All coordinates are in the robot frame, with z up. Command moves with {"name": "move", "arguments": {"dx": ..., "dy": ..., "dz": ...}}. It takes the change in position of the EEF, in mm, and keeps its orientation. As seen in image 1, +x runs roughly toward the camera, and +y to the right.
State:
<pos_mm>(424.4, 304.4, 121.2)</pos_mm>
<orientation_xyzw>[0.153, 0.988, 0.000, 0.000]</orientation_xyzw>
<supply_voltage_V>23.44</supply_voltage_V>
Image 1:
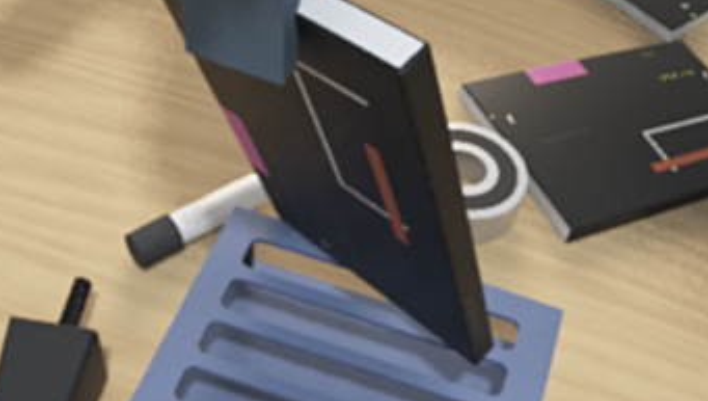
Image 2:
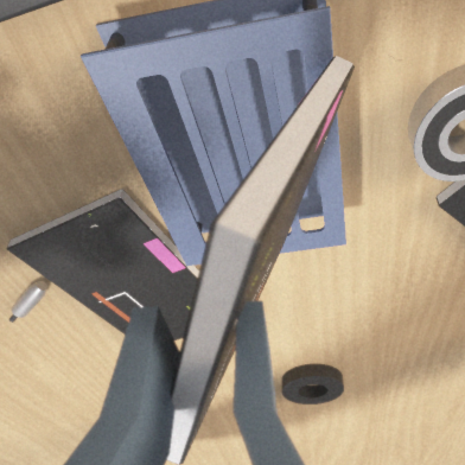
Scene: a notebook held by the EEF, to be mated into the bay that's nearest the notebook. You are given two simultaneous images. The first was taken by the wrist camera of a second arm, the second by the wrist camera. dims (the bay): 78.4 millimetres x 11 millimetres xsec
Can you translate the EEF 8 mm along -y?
{"name": "move", "arguments": {"dx": 0.0, "dy": -8.0, "dz": 0.0}}
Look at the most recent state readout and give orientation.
[0.153, 0.988, 0.000, 0.000]
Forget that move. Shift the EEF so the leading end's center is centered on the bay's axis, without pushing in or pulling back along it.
{"name": "move", "arguments": {"dx": 0.9, "dy": 0.8, "dz": 0.0}}
